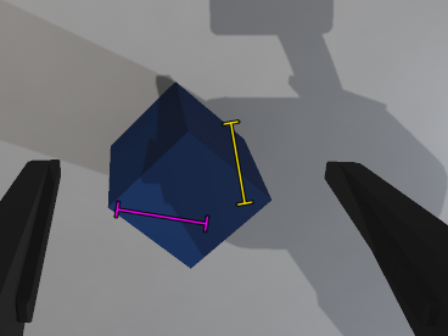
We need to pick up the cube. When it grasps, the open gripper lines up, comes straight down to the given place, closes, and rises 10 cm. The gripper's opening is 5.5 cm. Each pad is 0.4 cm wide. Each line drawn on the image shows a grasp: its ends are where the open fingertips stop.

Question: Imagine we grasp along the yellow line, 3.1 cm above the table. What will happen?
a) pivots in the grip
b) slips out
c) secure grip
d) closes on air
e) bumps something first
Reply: b
